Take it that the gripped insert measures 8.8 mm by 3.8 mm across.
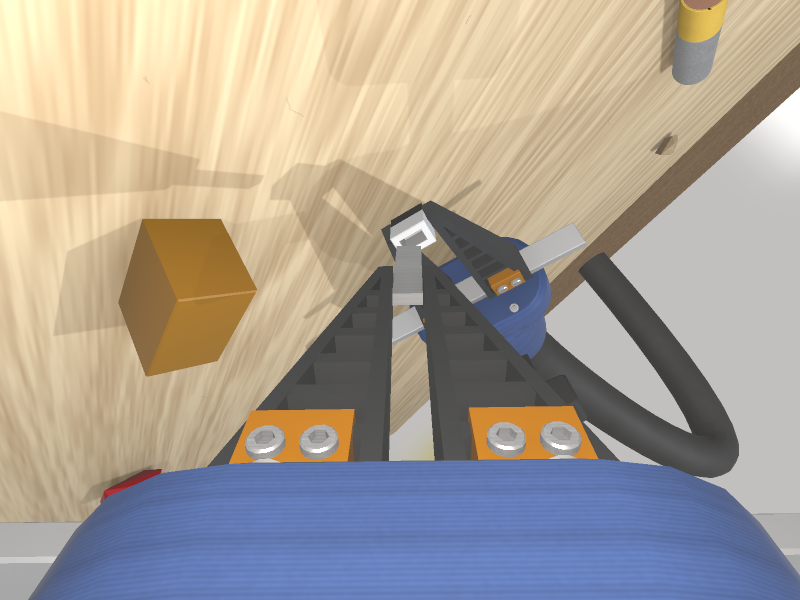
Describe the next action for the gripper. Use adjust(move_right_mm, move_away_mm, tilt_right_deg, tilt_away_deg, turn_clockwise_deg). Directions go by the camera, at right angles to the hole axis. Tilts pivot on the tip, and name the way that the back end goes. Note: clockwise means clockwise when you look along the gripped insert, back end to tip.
adjust(1.8, -0.2, 1, 2, -30)
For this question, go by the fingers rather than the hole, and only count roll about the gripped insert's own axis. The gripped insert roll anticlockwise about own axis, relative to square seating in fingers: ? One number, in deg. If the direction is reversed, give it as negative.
0.0
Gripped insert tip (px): (408, 250)
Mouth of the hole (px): (413, 240)
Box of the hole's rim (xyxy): [399, 229, 427, 251]
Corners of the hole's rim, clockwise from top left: (399, 241), (421, 229), (427, 239), (405, 251)
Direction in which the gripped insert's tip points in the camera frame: [0.02, -0.42, 0.91]
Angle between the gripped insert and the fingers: 2.1 degrees
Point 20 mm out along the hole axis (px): (414, 261)
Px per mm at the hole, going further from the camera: 2.4
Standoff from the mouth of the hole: 9.7 mm
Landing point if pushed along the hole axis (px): (408, 241)
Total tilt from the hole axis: 2.1 degrees
